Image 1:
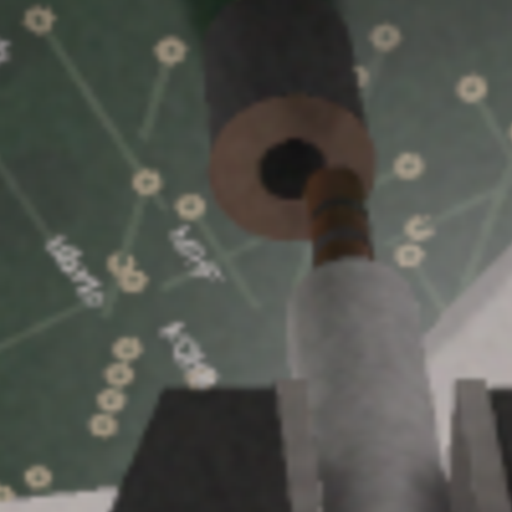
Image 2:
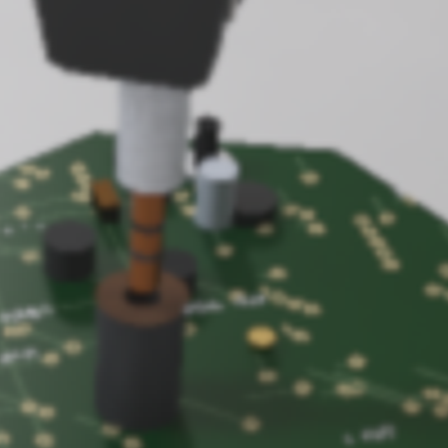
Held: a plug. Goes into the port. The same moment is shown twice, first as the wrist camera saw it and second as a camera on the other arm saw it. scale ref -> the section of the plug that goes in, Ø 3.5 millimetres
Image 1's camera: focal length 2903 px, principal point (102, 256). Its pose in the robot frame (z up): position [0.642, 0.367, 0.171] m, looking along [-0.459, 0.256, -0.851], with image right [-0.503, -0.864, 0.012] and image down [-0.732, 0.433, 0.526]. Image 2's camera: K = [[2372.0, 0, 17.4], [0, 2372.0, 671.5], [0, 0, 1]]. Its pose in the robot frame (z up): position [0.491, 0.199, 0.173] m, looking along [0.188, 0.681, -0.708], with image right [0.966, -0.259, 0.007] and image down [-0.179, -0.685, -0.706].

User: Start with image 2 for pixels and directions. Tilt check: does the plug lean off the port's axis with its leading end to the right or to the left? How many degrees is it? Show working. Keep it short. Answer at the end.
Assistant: Leading end at (144, 285)
20 mm back along its center line: (153, 122)
If it were straight, that would be at (153, 123)
The difference has a component of 0.3 px to the right
At about 9.86 px/mm, that's 0.3 / 9.86 = 0.0 mm
Its tail end leans asin(0.0 / 20) = 0° that way
So: 0 degrees

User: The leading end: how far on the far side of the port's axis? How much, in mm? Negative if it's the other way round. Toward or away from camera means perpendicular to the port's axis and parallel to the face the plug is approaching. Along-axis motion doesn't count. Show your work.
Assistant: Image 2: leading end at (144, 285), port at (142, 296)
Image 1: leading end at (334, 186), port at (292, 169)
Let g be the gap along the axis, d the offset away from image 2's camera, and s the offset to the right in image 2
s ≈ 0.2 mm
In image 2 it looks 1.2 mm out along the axis: 0.81 g + 0.59 d = 1.2
In image 1 it looks 2.3 mm across the axis (right is positive): -1.0 d - 0.05 s = 2.3
Solving: g = 3.2 mm, d = -2.3 mm
So: -2.3
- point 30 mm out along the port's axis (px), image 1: (331, 459)
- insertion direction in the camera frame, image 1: [-0.01, -0.53, 0.85]
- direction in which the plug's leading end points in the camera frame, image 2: [-0.01, 0.71, 0.70]
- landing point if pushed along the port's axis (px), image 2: (143, 309)
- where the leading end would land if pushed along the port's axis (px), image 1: (329, 160)
